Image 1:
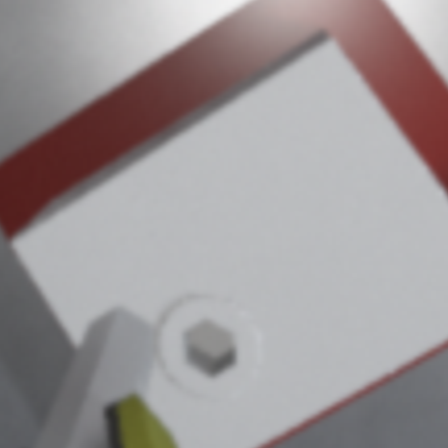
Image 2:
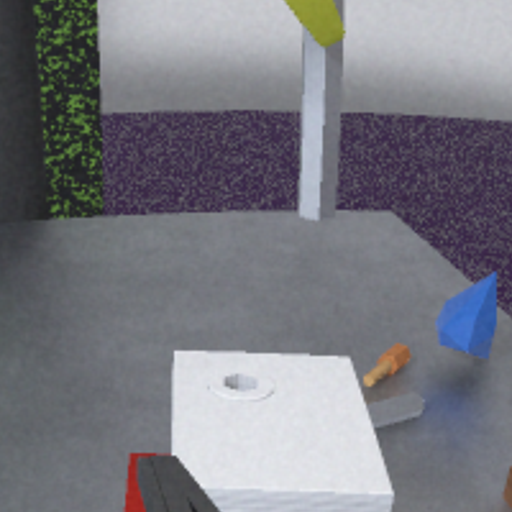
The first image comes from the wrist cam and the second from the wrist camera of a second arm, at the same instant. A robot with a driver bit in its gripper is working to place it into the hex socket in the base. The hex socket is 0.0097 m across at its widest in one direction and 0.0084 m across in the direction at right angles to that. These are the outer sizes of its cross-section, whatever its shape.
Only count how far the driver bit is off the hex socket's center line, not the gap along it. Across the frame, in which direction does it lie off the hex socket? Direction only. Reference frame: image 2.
right
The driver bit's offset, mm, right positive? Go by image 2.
15 mm
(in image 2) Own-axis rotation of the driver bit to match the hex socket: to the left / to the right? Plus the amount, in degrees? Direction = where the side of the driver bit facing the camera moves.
Right, 1.4°
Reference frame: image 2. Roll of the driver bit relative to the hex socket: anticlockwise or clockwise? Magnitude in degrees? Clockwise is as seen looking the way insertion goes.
Clockwise, 1.4°
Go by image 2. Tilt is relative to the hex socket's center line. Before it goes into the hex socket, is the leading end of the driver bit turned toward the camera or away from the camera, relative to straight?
away
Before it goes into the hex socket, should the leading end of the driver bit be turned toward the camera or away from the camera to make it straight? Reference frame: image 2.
toward
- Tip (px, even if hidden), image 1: [121, 340]
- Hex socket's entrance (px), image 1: [209, 348]
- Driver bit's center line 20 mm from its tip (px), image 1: [106, 389]
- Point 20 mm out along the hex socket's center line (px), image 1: [200, 387]
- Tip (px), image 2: [316, 215]
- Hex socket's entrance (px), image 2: [240, 382]
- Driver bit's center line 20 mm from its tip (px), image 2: [320, 130]
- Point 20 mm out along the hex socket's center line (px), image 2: [245, 308]
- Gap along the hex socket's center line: 44 mm
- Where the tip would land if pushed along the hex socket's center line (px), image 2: [301, 385]
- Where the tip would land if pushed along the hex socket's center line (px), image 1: [156, 265]
